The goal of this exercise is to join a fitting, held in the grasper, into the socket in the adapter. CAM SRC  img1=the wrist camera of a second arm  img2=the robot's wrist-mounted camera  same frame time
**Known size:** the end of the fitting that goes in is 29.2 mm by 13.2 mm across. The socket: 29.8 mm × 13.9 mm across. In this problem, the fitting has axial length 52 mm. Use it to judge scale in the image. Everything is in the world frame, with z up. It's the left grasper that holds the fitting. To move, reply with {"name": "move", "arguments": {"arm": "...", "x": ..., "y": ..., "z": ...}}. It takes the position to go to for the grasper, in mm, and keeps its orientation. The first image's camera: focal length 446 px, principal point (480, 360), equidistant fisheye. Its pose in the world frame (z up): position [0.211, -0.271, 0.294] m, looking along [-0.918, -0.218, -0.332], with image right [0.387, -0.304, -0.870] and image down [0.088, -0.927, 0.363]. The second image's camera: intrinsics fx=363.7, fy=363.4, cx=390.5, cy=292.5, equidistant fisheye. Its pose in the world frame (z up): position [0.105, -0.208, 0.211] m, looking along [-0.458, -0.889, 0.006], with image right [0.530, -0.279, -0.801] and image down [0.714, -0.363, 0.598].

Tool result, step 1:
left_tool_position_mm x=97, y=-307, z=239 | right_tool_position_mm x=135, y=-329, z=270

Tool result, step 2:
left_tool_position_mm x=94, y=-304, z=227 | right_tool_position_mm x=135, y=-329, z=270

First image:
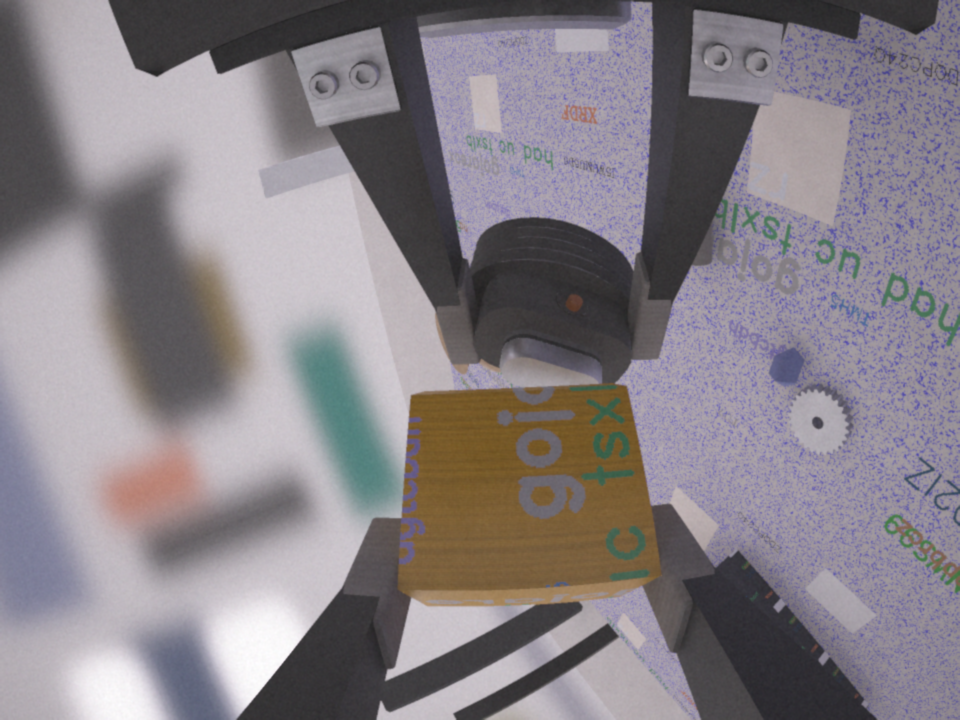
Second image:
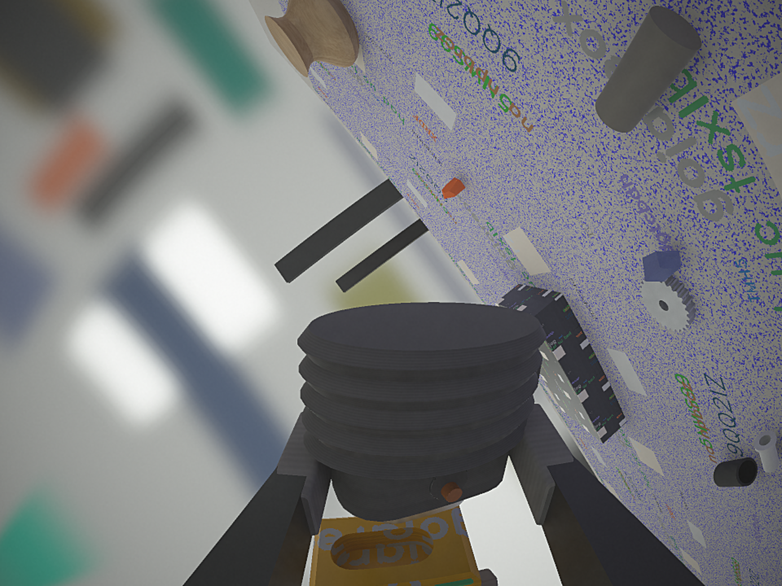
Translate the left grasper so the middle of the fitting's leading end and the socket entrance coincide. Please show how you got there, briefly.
Now at x=94, y=-304, z=227
Move by x=7, y=-1, z=18
x: 94 + 7 = 101
y: -304 - 1 = -305
z: 227 + 18 = 245
Answer: {"name": "move", "arguments": {"arm": "left", "x": 101, "y": -305, "z": 245}}
